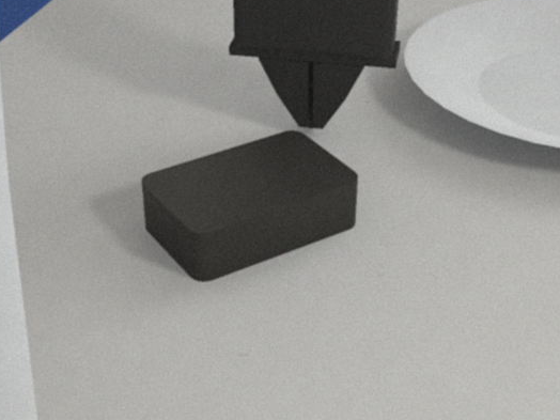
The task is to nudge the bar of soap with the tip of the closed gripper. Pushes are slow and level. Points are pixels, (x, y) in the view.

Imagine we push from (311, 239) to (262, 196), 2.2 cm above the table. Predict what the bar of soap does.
It slides along with almost no turn.
